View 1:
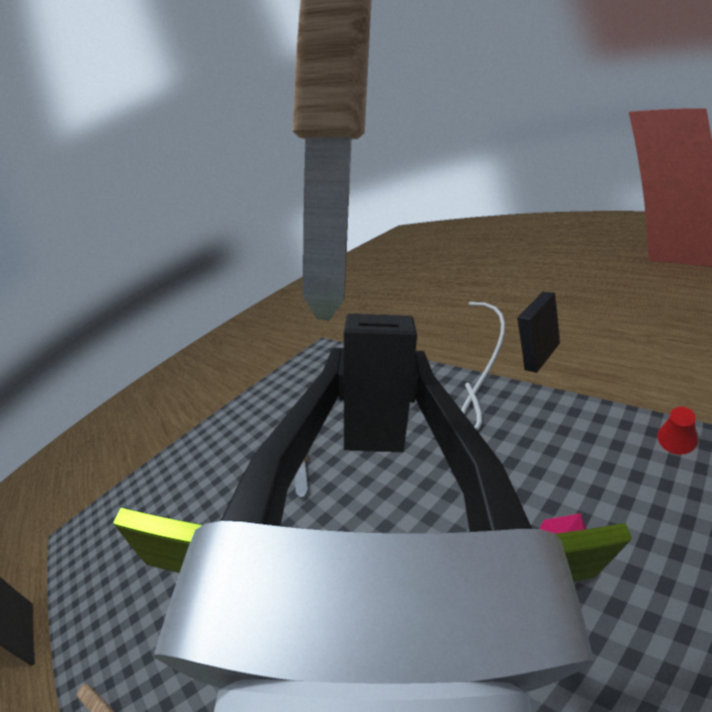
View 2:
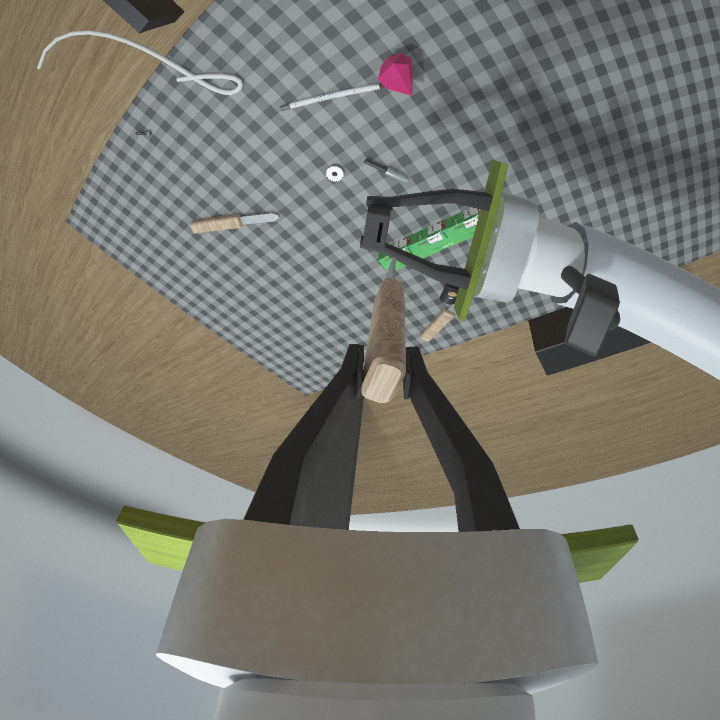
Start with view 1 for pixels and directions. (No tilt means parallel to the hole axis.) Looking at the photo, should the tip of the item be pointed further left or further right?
It should be pointed further right.

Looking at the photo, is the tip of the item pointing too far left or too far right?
It's pointing too far left.

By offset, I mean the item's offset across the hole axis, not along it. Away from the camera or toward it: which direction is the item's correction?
Away from the camera.

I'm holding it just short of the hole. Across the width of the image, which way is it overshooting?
To the left.

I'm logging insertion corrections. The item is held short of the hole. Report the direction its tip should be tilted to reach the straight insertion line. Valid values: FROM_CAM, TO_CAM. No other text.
FROM_CAM

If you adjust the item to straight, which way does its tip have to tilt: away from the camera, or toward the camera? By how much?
Away from the camera, 2.5 degrees

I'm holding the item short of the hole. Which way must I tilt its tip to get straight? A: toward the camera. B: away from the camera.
B

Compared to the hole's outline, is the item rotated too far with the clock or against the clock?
with

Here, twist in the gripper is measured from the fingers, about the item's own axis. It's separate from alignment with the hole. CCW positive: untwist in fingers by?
+18.1°
